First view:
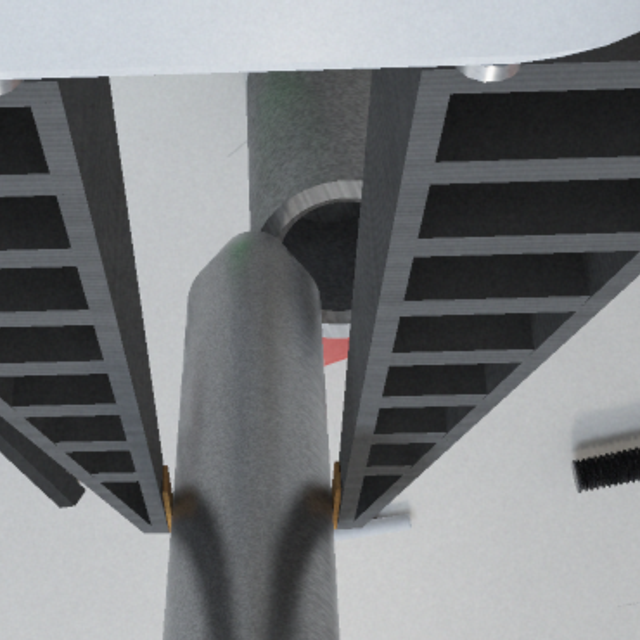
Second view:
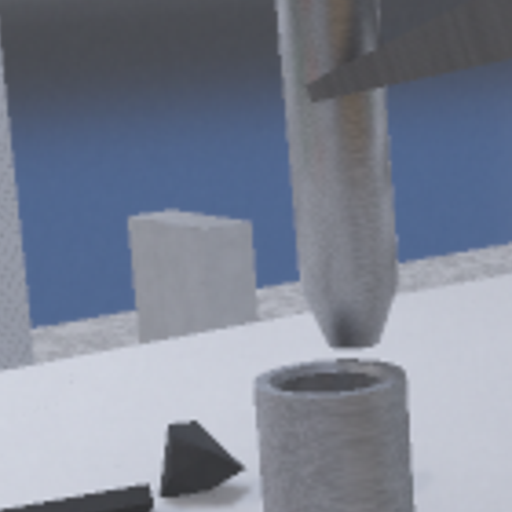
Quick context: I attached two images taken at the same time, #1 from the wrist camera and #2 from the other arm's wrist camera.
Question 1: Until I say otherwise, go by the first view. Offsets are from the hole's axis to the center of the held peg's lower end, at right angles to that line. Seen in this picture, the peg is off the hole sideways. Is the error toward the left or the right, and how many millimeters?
Toward the left, 18 mm
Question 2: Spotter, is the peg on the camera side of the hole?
Yes
